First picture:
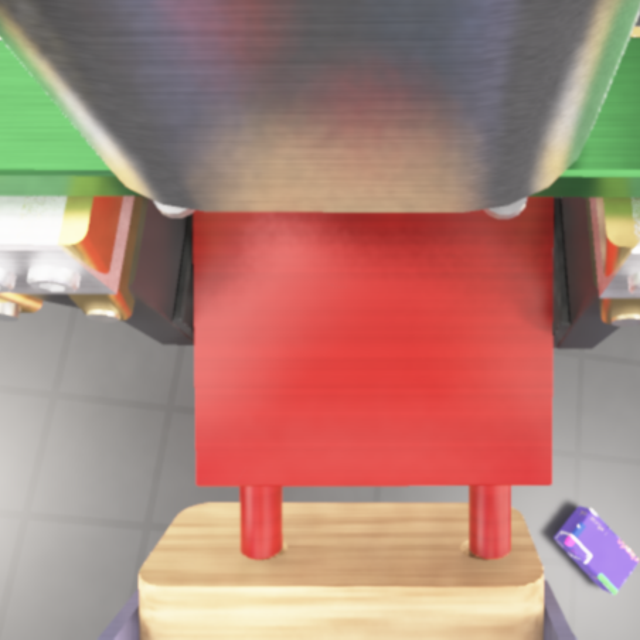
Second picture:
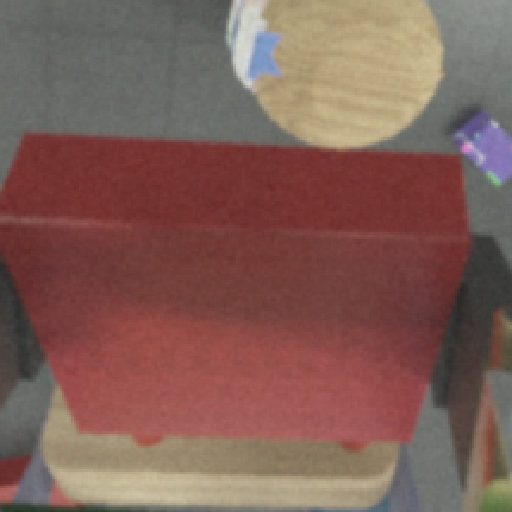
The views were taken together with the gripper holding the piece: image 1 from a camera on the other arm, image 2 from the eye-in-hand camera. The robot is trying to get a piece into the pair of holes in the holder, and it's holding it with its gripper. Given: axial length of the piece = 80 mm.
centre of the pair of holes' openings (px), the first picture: (373, 548)
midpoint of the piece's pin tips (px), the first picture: (375, 550)
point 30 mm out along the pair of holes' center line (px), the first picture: (373, 392)
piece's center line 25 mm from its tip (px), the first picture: (375, 415)
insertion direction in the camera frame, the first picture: [0.00, 1.00, 0.02]
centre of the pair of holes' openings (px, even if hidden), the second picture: (252, 409)
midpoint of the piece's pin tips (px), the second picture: (252, 432)
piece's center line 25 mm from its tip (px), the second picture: (249, 375)
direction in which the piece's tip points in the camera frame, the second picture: [-0.08, 0.69, 0.72]
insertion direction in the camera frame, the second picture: [-0.09, 0.69, 0.71]
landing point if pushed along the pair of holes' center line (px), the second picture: (252, 437)
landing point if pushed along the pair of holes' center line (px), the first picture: (375, 564)
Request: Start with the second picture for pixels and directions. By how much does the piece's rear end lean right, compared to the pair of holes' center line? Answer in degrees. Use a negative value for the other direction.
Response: 0
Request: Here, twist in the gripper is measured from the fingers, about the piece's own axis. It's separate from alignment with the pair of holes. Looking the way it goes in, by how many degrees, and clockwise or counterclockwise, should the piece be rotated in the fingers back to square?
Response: It should be rotated 2° clockwise back to square.
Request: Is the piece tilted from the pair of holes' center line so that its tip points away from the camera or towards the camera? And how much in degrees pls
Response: 1 deg away
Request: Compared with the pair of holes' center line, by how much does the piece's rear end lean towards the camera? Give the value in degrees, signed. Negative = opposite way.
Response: +1
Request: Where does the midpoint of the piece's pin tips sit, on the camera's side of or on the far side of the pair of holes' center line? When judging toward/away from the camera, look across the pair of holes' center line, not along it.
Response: camera's side
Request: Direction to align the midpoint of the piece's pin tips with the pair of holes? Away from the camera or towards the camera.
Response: away
